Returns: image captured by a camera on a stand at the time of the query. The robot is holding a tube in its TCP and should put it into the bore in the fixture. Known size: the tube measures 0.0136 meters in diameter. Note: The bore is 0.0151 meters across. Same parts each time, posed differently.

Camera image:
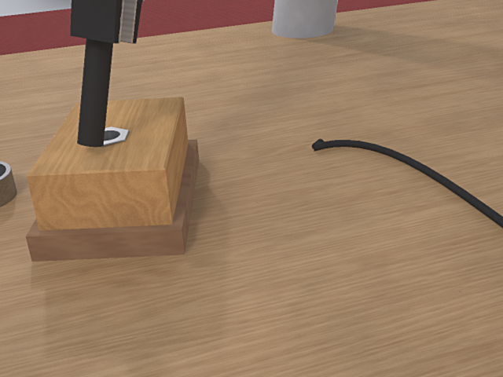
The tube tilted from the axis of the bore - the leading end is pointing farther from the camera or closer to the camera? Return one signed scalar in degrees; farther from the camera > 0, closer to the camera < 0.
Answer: -9.6
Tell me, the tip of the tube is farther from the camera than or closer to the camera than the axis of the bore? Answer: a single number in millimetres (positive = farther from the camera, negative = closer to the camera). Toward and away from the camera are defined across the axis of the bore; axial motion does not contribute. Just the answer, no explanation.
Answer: -19.1

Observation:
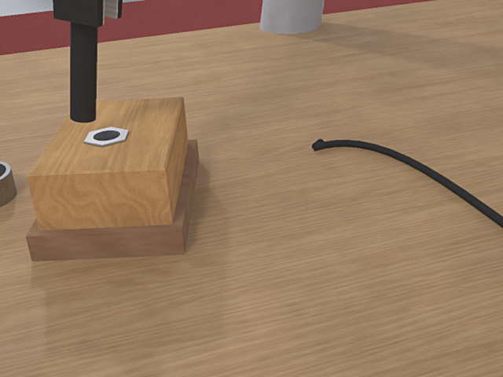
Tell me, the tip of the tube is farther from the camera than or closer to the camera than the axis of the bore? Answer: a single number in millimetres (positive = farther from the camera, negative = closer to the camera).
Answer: -3.7

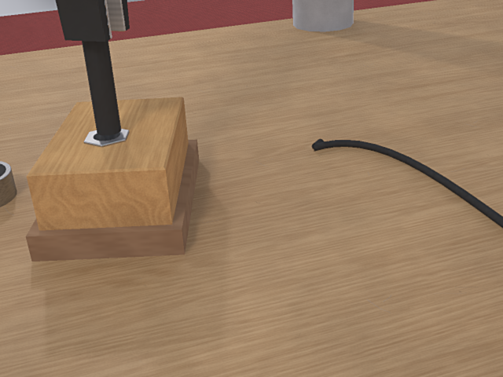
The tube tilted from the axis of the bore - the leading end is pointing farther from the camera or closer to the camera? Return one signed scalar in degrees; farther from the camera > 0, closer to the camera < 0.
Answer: -0.2
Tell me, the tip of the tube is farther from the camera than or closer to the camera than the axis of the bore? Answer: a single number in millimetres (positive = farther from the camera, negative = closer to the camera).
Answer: 2.3

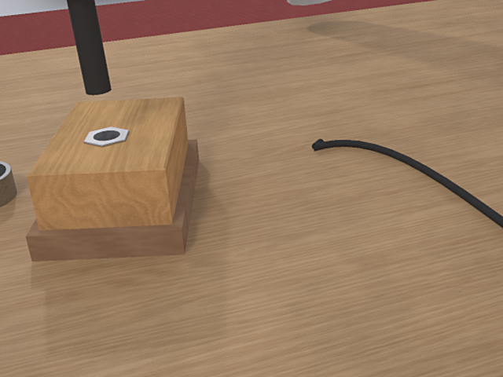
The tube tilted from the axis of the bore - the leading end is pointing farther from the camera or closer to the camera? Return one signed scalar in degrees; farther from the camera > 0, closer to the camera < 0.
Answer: -1.4
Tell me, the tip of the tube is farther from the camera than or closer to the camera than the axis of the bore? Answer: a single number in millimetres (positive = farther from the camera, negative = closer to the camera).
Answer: -3.9

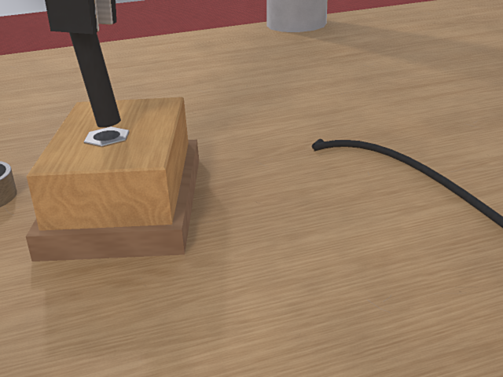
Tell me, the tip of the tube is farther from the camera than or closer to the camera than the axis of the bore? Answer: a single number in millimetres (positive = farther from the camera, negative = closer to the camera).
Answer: 2.8

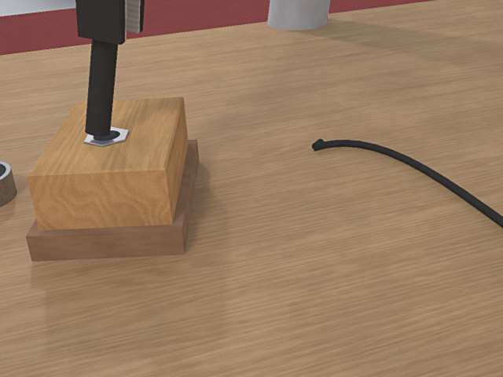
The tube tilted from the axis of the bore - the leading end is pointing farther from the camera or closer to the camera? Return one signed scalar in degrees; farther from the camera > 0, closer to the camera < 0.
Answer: -2.4
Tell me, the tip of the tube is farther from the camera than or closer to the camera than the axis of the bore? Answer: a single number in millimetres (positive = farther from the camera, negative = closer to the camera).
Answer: -1.9

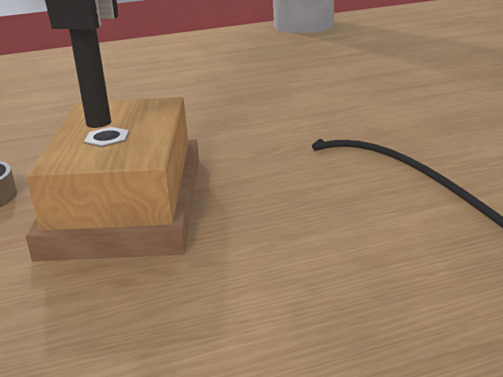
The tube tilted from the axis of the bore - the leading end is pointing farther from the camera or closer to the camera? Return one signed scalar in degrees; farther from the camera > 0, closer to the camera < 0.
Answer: 0.0
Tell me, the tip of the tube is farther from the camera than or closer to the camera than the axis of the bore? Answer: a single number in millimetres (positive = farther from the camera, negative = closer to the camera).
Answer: -5.2

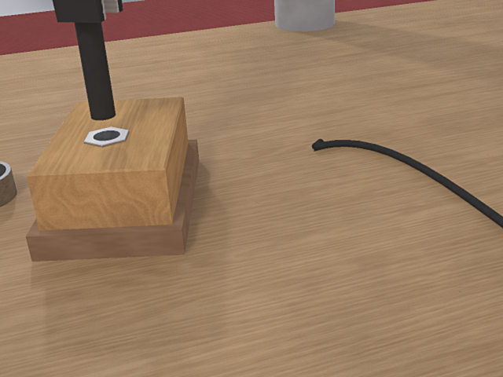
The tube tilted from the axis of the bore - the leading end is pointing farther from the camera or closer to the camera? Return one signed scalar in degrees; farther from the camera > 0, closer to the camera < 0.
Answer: 0.0
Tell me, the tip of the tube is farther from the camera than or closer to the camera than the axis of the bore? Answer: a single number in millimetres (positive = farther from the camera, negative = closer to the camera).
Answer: 0.0
